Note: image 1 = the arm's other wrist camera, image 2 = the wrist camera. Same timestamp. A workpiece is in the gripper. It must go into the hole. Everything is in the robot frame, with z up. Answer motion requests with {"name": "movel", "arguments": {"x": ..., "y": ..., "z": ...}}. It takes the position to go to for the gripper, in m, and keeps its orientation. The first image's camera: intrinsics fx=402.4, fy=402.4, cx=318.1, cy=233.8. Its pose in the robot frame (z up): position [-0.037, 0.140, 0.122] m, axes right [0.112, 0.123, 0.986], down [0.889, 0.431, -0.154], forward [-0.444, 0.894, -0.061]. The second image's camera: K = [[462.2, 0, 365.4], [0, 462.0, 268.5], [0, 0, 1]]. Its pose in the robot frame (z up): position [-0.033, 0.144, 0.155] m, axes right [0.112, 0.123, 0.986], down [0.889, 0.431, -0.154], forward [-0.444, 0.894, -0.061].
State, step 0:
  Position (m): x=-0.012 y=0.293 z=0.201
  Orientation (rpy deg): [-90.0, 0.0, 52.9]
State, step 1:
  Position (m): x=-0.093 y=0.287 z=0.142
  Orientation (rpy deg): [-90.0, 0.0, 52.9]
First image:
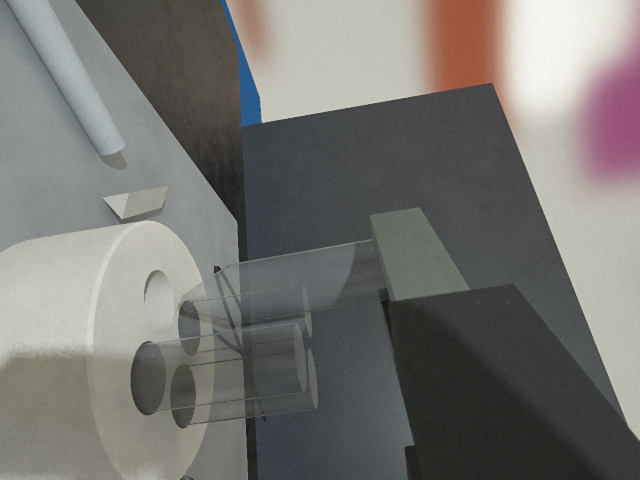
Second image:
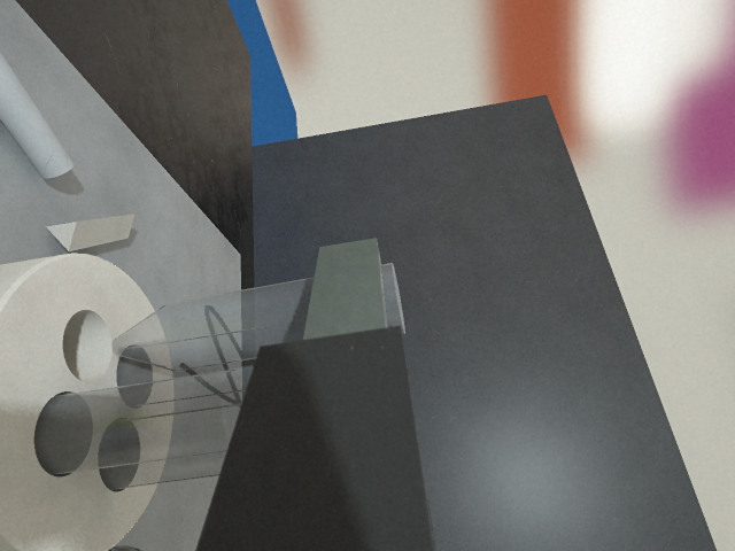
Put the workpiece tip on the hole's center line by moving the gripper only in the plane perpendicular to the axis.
{"name": "movel", "arguments": {"x": -0.094, "y": 0.285, "z": 0.142}}
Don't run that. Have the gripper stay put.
{"name": "movel", "arguments": {"x": -0.093, "y": 0.287, "z": 0.142}}
